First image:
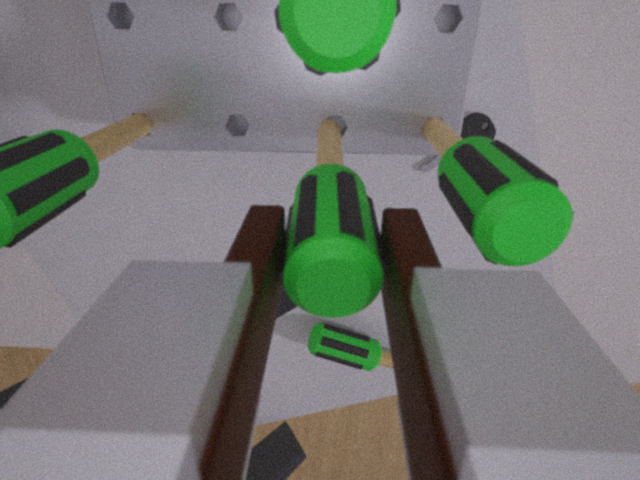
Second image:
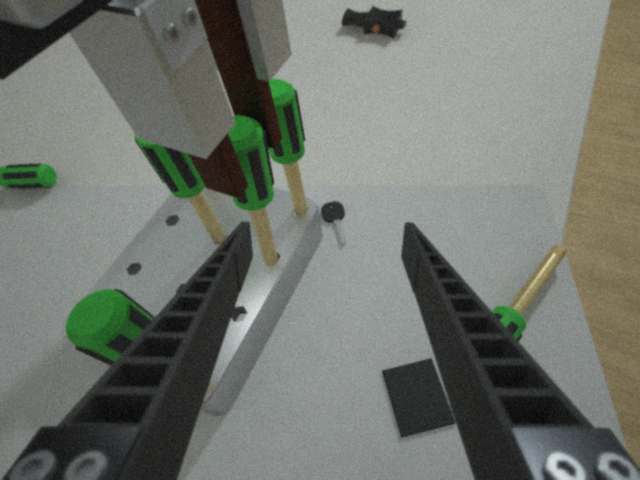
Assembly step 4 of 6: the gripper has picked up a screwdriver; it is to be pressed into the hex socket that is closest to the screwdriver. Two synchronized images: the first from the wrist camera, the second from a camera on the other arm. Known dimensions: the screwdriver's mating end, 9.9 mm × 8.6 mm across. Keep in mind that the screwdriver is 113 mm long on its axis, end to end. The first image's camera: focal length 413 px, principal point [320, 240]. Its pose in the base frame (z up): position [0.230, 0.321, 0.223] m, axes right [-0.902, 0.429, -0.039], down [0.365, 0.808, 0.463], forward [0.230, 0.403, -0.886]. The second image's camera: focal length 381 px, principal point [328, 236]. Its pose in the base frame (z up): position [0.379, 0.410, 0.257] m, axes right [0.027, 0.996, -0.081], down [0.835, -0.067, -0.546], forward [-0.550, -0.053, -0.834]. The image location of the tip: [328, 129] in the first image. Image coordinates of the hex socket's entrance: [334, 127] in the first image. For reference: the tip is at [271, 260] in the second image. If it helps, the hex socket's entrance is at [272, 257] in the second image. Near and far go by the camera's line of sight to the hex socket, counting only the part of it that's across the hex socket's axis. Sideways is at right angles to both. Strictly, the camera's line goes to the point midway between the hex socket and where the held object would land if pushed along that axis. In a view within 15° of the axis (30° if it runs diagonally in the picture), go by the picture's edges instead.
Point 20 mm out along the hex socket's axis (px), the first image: [334, 138]
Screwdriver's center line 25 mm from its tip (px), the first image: [329, 147]
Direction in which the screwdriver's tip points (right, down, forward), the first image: [0.01, -0.52, 0.85]
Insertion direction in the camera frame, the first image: [0.04, -0.46, 0.89]
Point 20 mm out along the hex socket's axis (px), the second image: [265, 241]
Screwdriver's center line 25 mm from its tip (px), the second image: [265, 240]
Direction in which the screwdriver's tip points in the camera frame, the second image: [0.01, 0.55, 0.84]
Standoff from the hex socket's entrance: 0.5 mm
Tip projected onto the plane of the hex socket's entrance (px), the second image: [271, 260]
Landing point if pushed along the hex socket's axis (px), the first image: [328, 128]
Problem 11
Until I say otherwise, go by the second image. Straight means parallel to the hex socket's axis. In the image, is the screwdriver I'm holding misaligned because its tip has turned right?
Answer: No
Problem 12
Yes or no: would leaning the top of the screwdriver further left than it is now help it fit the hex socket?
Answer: yes
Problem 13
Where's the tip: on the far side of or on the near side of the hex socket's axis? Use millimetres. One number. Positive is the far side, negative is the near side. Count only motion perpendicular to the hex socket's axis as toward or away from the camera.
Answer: -2.2
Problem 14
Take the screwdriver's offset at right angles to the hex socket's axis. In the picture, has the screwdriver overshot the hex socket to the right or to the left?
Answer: It has overshot to the left.
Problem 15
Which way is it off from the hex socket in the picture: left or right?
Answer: Left
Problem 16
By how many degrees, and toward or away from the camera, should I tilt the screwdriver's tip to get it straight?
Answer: 2 degrees, toward the camera.
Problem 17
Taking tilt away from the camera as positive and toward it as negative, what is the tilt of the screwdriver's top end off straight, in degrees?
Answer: -2°
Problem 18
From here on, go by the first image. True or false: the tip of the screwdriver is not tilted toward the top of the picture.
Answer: False
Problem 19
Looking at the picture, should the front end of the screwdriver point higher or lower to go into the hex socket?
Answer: lower
